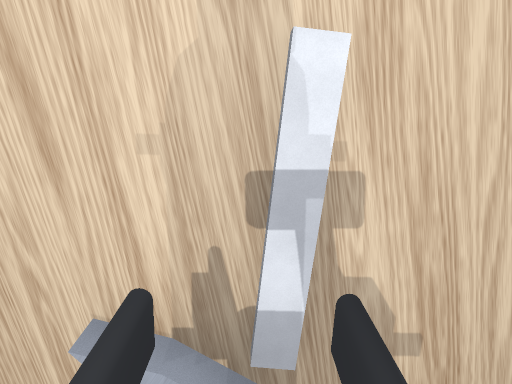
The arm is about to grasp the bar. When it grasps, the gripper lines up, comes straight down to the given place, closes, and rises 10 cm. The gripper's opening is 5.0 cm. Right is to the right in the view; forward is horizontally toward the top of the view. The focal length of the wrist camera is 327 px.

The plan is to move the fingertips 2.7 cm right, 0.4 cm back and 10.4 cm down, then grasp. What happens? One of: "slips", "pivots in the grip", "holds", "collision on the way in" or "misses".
holds

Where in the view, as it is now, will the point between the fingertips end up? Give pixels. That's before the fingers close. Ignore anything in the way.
[293, 217]

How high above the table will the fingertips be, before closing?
0.6 cm
